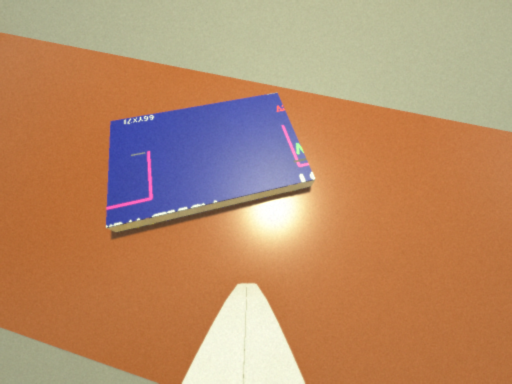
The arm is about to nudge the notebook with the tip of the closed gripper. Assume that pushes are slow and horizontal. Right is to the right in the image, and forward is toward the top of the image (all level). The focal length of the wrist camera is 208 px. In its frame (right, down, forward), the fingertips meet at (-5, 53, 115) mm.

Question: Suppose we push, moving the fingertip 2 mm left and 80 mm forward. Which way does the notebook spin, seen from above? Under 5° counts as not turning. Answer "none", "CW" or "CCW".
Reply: CCW
